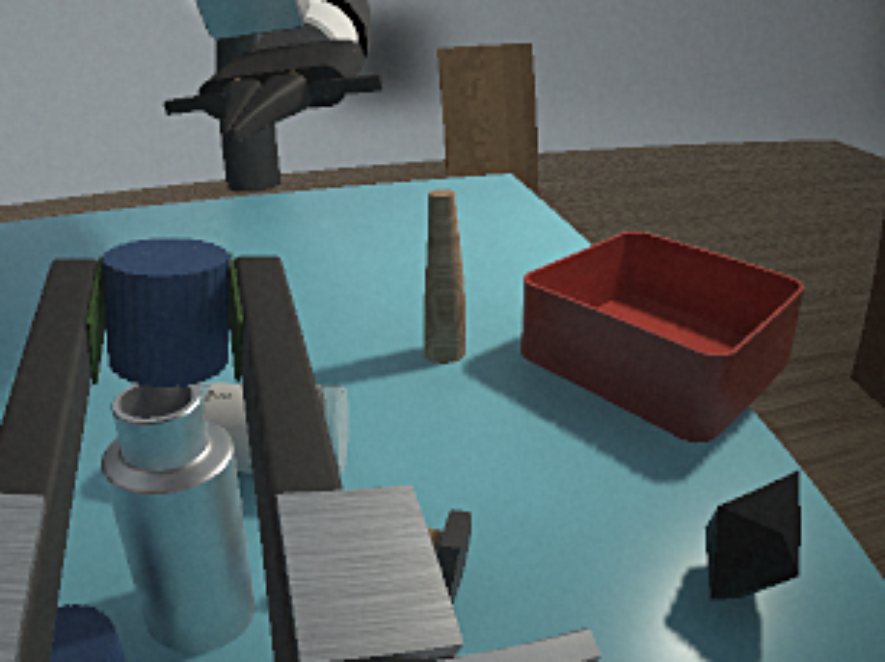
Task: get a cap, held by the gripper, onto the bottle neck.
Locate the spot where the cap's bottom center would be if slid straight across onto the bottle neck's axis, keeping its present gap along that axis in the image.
[144, 342]

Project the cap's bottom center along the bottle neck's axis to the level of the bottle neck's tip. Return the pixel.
[179, 418]

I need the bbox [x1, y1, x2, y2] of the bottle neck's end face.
[112, 376, 199, 422]

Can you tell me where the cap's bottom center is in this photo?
[168, 359]

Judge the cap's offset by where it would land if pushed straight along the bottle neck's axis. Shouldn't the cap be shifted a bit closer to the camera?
No

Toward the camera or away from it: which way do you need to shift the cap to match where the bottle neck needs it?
Away

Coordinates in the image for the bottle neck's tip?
[155, 398]

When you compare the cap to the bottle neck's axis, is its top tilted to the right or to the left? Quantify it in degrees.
8 deg right

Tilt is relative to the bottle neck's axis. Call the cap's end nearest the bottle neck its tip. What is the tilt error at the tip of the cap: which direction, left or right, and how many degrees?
Left, 8°

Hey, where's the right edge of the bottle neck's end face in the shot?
[198, 390]
